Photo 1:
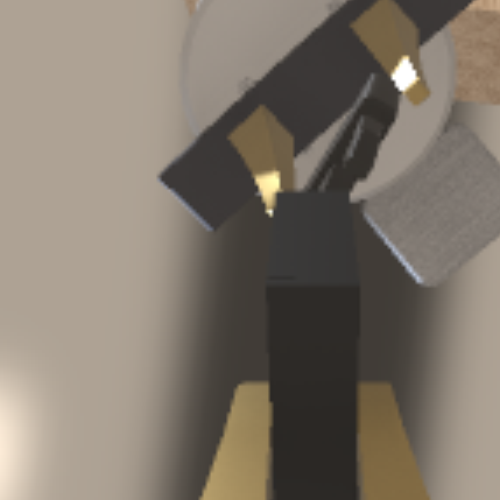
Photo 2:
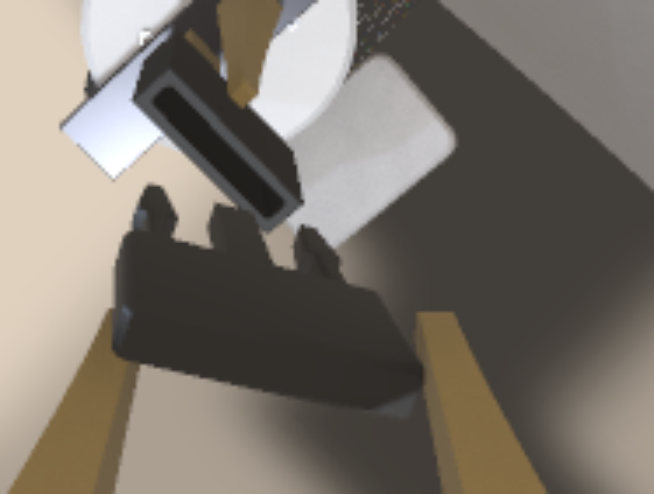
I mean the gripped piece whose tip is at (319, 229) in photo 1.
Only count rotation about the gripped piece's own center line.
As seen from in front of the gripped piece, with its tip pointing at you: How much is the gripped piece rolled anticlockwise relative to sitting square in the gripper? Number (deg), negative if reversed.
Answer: +18
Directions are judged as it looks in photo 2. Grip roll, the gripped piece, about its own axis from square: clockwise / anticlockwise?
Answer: Clockwise
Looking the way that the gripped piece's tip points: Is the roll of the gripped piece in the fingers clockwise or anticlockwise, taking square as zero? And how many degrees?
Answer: Clockwise, 18°
